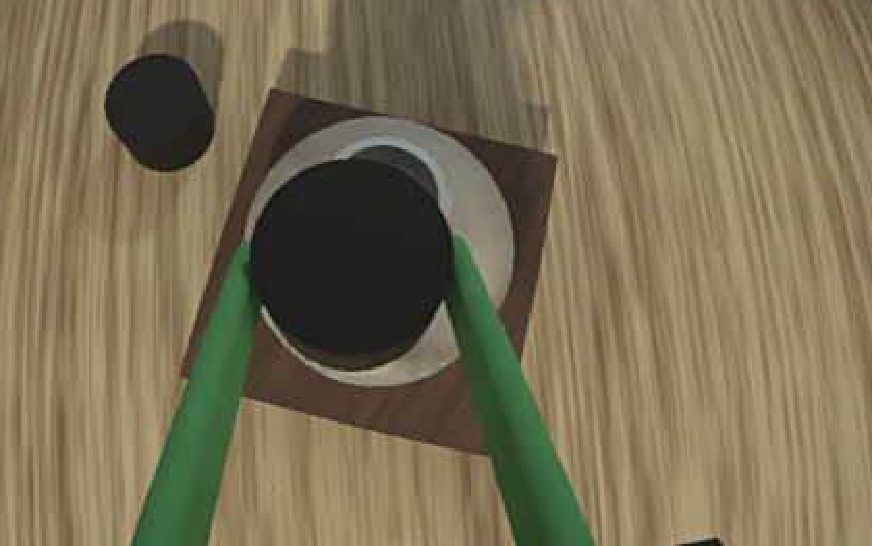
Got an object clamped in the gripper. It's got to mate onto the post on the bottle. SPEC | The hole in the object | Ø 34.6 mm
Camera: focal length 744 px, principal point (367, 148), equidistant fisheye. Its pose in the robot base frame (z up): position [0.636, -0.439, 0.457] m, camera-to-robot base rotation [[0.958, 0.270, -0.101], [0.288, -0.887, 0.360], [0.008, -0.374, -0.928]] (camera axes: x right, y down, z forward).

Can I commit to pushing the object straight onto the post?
Not yet. Move the object 7.4 mm to the right and 23.8 mm toward the top of the picture. Then guide it straight on.

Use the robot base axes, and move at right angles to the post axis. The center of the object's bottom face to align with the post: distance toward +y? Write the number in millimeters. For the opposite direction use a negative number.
+25.0

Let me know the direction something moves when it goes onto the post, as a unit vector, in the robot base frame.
[0.00, 0.00, -1.00]

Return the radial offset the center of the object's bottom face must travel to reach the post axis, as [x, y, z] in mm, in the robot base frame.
[0.3, 25.0, 0.0]

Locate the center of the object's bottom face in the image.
(352, 286)

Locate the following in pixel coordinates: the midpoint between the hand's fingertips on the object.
(352, 269)

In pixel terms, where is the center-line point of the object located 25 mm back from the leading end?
(351, 258)

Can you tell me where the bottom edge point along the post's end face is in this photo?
(384, 260)

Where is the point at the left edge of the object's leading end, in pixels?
(267, 285)

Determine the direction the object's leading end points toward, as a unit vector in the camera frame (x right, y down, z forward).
[-0.01, 0.40, 0.92]

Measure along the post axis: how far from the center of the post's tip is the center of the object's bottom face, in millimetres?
7.0 mm

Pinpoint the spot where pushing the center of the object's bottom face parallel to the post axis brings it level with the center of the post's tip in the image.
(352, 292)

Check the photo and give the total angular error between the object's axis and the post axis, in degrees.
1.4 degrees

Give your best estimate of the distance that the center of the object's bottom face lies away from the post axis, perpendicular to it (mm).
25.0 mm
